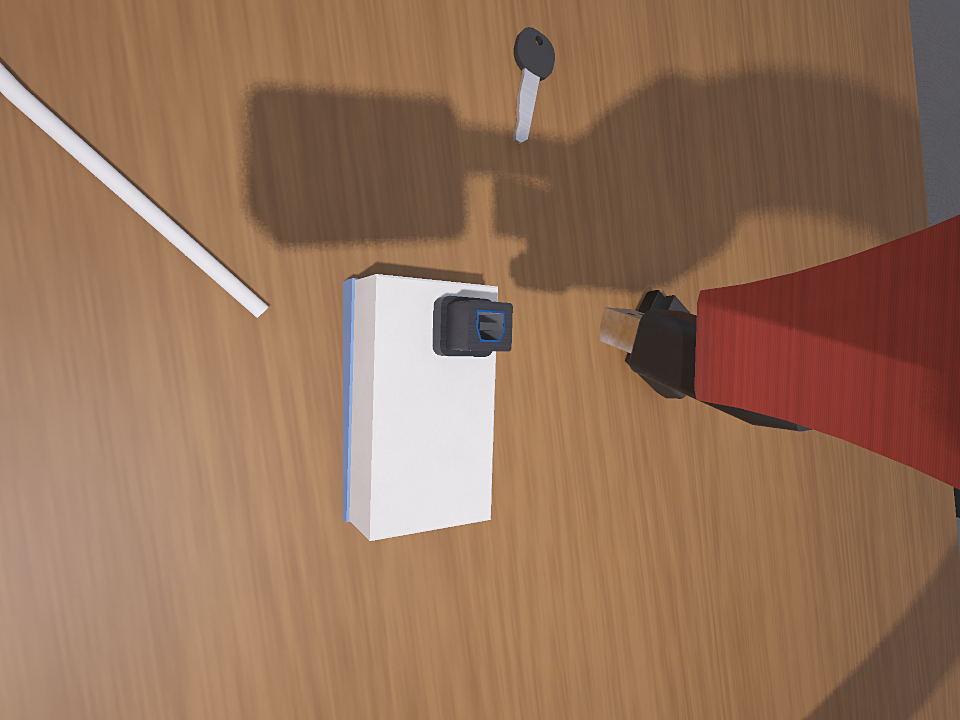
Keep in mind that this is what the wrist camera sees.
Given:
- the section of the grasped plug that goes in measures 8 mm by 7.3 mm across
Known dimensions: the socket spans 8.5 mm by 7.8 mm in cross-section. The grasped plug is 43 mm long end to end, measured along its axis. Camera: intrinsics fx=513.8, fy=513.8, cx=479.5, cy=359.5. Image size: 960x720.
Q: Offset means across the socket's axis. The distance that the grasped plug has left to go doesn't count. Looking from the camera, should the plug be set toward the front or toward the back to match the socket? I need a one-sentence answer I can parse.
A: It should be set toward the front.

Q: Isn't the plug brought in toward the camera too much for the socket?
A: No

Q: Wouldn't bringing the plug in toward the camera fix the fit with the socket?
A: Yes

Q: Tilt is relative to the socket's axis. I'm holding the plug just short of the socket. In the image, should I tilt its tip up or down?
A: Down
